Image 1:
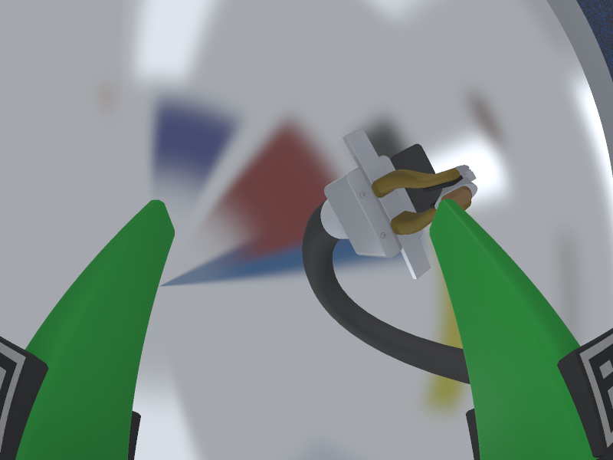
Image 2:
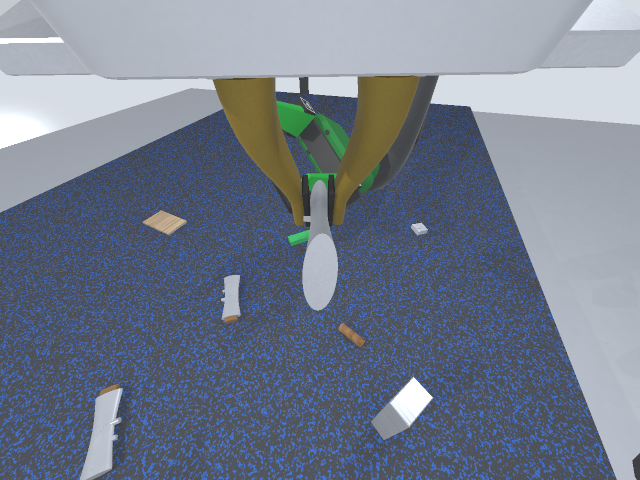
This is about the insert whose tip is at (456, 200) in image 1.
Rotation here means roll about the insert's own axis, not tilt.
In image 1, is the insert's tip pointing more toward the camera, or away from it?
Toward

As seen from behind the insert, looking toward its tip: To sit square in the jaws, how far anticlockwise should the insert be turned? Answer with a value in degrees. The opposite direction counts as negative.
4
